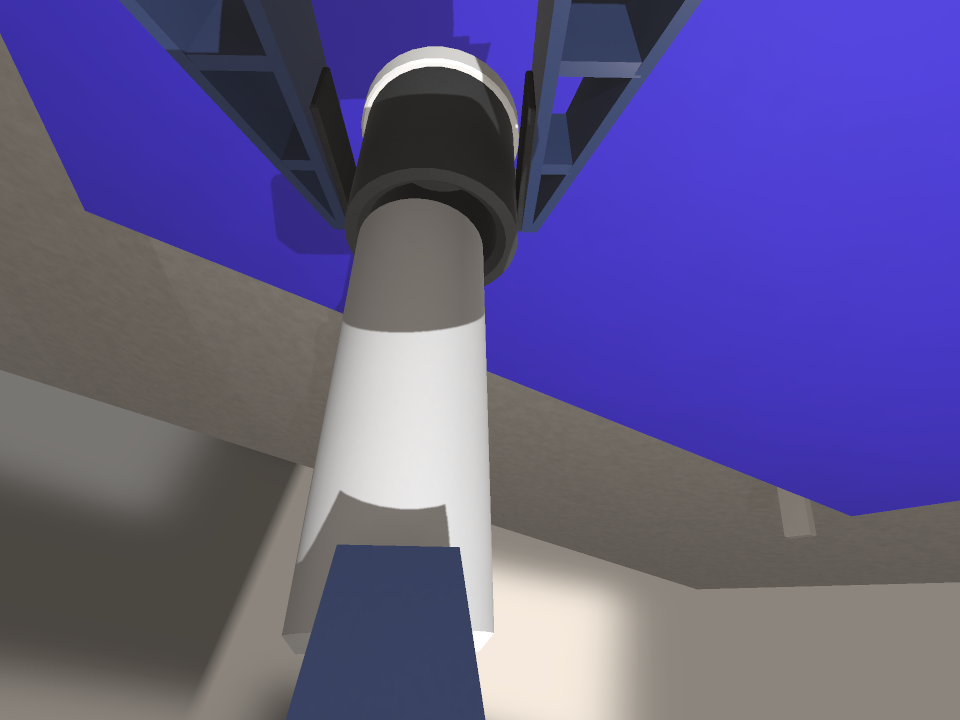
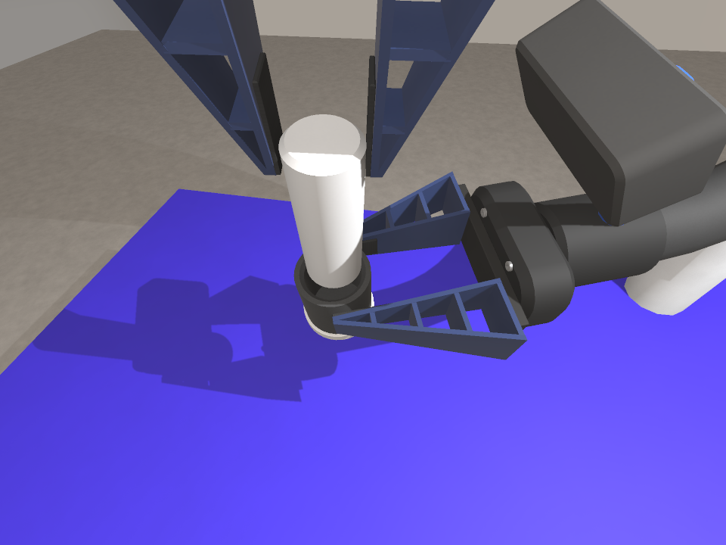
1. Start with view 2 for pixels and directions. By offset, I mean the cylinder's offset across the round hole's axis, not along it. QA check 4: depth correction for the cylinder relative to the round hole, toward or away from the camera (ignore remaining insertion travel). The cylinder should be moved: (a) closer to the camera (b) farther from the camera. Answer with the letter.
a
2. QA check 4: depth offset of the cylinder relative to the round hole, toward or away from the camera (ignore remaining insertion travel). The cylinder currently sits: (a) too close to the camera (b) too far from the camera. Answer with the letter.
b
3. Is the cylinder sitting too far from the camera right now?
Yes
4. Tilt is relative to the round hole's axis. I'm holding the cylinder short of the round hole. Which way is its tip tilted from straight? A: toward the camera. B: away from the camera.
B
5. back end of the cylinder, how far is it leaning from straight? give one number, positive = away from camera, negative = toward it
-1.5°
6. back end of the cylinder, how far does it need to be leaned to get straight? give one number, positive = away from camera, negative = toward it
+1.5°
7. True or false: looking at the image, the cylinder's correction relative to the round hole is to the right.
False
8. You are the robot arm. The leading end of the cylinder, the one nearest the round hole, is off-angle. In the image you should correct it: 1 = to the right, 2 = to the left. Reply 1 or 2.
1
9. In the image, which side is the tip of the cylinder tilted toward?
Left
